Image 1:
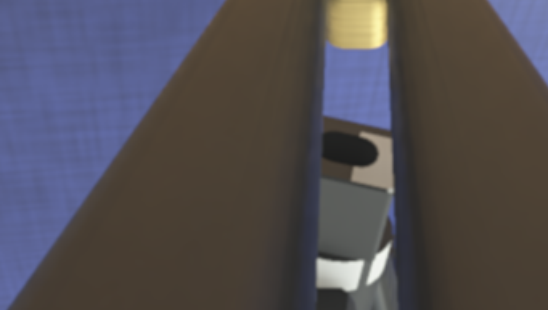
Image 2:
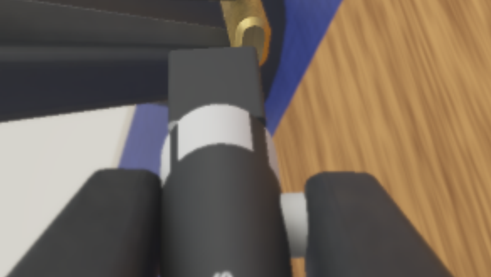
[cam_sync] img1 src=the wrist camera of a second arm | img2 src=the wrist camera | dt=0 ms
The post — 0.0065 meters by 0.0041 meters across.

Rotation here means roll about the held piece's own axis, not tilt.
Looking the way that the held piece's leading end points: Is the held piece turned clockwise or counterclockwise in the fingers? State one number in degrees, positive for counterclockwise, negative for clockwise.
2
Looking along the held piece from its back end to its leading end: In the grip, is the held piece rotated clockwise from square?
no
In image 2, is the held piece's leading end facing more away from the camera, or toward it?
away
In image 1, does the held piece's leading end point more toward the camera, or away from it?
toward
